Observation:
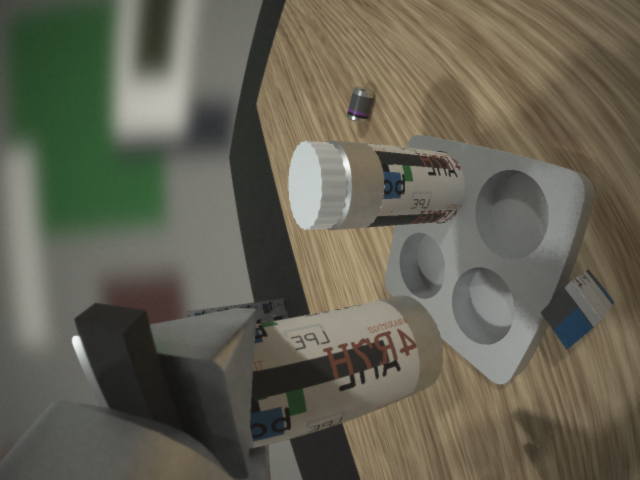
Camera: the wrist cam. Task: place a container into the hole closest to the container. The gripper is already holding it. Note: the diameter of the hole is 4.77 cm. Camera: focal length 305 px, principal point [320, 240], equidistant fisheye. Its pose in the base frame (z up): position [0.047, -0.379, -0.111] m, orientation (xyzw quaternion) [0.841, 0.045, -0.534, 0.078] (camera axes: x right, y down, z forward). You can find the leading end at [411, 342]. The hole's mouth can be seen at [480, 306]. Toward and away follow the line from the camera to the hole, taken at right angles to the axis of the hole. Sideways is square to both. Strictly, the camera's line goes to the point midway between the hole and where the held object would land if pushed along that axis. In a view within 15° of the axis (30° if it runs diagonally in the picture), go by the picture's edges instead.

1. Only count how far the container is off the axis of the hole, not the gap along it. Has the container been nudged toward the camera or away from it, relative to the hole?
Toward it
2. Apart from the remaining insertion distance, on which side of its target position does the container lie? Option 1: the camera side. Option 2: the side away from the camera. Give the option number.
1
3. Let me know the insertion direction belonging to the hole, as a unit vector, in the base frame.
[0.00, 0.00, -1.00]
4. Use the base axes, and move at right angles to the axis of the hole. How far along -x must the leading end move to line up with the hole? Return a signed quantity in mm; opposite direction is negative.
4.0
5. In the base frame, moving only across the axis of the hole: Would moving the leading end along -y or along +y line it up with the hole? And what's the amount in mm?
+y, 2.4 mm
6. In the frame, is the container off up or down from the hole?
down
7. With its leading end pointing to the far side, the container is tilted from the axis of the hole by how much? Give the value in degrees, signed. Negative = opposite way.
-1.4
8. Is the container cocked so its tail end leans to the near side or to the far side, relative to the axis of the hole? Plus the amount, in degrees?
far side, 1.4 deg
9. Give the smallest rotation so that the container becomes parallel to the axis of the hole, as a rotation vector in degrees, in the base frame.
[-1, 1, 0]
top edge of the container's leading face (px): [397, 300]
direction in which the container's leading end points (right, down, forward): [0.91, -0.09, 0.40]
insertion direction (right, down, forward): [0.91, -0.08, 0.42]
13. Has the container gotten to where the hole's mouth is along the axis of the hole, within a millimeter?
no
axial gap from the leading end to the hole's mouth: 60.2 mm
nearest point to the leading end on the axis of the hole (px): [406, 334]
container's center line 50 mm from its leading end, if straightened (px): [312, 372]
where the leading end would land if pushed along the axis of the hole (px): [485, 312]
